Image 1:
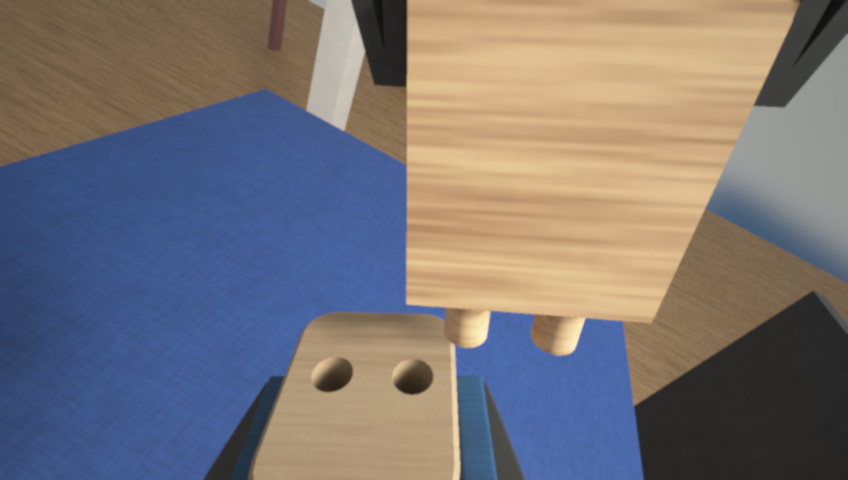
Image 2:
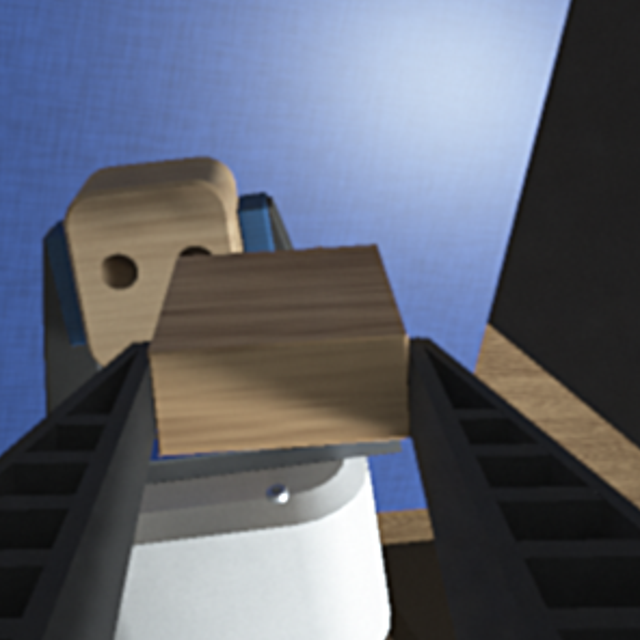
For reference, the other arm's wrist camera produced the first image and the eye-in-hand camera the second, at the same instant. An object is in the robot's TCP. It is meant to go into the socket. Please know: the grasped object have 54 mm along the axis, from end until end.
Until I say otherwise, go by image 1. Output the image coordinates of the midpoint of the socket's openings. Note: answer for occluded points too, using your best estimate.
[372, 375]
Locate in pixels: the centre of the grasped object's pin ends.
[508, 337]
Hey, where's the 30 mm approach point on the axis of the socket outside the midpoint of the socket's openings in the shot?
[357, 255]
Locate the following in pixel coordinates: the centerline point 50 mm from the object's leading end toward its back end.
[570, 30]
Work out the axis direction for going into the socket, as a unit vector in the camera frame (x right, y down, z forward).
[0.00, 0.82, 0.57]
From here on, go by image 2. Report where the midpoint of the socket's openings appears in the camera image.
[157, 267]
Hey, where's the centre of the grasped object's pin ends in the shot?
[279, 267]
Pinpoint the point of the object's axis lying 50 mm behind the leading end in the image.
[281, 385]
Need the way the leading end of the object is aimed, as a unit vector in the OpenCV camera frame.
[-0.01, -0.22, 0.98]
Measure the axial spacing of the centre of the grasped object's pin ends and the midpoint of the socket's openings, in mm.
10.4 mm
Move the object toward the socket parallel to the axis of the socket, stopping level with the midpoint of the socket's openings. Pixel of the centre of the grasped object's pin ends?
[280, 247]
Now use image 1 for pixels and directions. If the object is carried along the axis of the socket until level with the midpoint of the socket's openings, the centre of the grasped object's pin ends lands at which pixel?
[501, 371]
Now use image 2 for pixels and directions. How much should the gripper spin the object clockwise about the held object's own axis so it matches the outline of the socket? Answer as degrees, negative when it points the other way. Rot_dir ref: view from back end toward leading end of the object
-3
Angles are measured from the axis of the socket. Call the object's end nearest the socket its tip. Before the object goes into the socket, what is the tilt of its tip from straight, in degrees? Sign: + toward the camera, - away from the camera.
-3°
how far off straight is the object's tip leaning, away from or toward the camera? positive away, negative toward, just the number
+3°
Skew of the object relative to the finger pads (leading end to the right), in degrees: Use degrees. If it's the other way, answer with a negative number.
0
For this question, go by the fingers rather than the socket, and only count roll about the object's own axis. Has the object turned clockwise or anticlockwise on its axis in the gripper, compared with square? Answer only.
Anticlockwise
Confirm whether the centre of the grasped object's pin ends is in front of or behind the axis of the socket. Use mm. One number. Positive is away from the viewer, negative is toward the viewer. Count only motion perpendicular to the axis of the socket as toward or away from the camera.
-9.6
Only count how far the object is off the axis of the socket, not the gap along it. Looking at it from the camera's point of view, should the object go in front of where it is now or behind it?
behind
